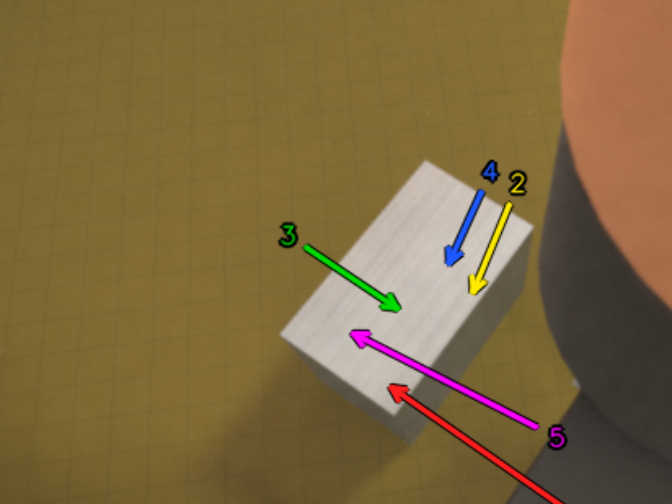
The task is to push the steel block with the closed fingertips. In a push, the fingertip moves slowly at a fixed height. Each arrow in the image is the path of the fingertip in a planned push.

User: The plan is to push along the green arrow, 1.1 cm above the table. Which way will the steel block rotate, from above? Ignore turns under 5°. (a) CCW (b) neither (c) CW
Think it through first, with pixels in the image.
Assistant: The push goes from (306, 247) to (397, 308).
In the image, it goes mostly right.
The center of mass is at (418, 309). Projected to the push's height, it's at (421, 322).
The push's line passes through the center of mass.
Pushing right, through the center of mass, slides it with almost no turn.
Answer: b
